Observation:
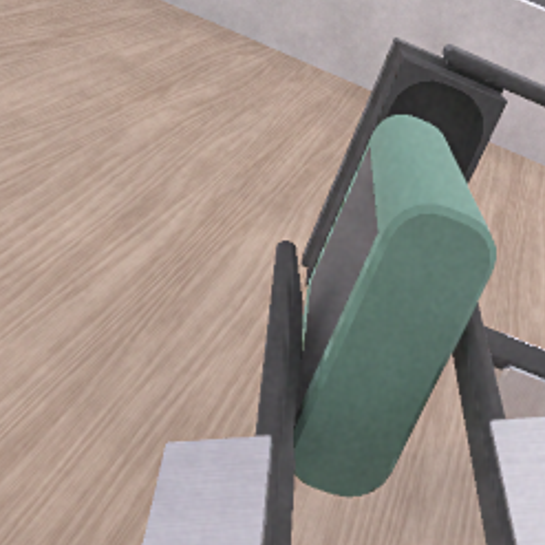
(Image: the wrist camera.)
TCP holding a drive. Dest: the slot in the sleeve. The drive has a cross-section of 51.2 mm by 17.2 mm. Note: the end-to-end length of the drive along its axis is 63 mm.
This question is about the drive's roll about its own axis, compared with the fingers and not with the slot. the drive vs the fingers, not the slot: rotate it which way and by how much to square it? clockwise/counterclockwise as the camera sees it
counterclockwise, 26°

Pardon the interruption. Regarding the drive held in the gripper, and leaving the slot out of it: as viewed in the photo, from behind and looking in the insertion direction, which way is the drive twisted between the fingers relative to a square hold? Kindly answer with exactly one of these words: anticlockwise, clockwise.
clockwise

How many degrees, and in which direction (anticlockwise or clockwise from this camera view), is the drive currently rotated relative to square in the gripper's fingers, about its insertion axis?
26°, clockwise

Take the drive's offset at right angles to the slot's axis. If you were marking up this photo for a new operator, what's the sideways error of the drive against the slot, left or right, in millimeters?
Left, 7.2 mm

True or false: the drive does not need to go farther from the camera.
True

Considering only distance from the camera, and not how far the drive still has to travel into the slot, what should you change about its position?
Move it closer to the camera
